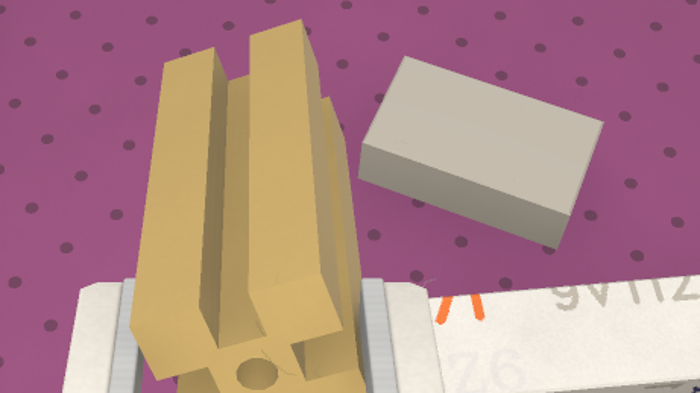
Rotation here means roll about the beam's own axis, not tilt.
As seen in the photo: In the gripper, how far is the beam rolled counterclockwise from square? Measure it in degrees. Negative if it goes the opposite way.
19
